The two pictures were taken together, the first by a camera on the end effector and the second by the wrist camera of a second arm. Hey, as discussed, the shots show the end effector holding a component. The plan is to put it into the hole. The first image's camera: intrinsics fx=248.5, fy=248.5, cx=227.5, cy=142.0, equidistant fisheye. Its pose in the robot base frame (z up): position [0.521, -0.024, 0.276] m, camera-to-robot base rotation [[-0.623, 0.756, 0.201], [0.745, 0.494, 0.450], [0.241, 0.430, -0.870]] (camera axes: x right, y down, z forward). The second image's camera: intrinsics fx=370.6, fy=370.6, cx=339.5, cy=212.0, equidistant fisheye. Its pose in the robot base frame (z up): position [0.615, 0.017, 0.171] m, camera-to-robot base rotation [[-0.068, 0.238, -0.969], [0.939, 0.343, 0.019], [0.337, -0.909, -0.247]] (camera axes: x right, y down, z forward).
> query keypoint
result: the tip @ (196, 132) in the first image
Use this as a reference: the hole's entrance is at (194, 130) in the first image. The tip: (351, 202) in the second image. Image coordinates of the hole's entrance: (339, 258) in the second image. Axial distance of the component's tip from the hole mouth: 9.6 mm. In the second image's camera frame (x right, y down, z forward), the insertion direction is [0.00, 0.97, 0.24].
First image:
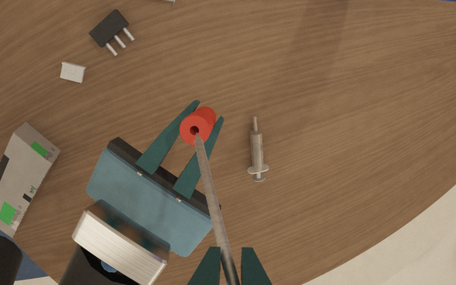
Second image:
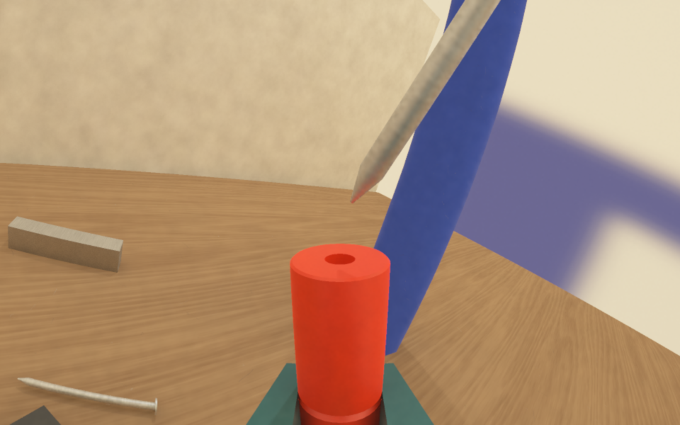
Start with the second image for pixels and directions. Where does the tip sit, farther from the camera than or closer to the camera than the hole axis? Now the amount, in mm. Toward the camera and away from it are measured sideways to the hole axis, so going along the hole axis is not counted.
Farther, 2 mm
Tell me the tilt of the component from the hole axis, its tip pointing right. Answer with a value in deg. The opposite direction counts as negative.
-29
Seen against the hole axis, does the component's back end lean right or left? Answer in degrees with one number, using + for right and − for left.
29
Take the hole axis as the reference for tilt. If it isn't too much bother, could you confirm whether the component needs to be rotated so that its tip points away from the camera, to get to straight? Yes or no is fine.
No
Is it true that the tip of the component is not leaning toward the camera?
Yes
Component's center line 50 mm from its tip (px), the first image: (216, 216)
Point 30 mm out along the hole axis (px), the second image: (339, 79)
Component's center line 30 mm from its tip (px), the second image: (451, 49)
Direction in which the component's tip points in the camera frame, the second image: [-0.48, 0.75, 0.45]
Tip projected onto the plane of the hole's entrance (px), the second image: (351, 254)
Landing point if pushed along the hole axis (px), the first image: (199, 129)
